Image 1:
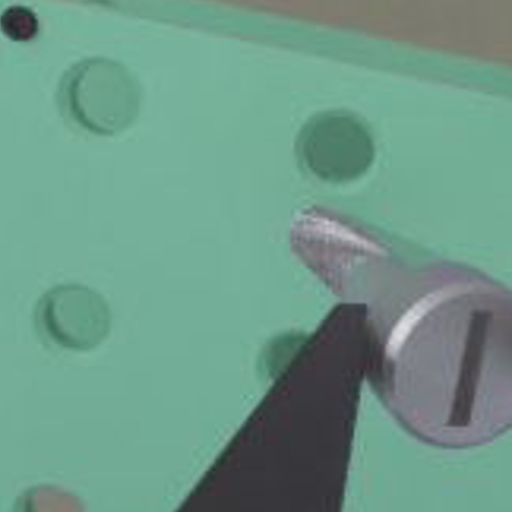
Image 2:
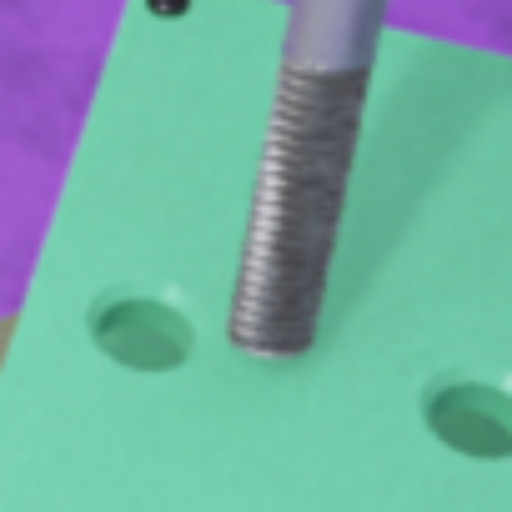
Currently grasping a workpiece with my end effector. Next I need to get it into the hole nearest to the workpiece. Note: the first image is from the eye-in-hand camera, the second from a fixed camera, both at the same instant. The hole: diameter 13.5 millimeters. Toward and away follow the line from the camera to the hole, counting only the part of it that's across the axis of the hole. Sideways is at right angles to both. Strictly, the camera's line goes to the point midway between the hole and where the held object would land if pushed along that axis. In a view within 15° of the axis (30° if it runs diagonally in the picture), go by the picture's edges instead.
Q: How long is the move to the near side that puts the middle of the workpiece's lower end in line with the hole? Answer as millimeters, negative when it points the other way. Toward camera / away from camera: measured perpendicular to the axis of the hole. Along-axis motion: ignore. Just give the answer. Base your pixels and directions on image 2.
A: 0
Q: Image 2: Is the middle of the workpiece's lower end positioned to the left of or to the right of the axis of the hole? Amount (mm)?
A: 16 mm right
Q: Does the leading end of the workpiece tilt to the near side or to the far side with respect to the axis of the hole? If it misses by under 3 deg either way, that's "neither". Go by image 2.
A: near side
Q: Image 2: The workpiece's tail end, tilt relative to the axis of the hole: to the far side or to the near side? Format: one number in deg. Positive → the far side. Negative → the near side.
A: 20
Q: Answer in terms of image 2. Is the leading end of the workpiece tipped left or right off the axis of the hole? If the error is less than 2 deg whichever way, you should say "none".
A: right
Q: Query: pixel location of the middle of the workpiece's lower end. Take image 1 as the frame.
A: [317, 234]
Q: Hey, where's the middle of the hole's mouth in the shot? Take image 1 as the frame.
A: [338, 152]
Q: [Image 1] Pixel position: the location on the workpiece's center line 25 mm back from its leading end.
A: [353, 266]
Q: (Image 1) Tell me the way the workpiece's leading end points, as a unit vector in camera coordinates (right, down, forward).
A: [-0.35, -0.25, 0.90]
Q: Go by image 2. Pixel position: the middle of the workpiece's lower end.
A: [268, 340]
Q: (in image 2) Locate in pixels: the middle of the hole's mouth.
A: [149, 325]
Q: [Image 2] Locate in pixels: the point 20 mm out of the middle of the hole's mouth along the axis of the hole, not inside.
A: [181, 220]
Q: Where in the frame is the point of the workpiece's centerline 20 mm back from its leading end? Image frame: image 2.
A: [297, 201]
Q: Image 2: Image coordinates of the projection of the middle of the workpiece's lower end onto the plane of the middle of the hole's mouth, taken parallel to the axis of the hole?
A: [261, 359]
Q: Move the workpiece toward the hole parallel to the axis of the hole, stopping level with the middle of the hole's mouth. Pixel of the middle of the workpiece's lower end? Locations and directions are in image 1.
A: [320, 229]
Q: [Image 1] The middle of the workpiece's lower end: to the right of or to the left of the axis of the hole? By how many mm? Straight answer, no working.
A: 4 mm left
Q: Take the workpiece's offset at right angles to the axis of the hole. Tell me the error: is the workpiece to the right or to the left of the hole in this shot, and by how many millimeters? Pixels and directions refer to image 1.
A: To the left, 4 millimeters
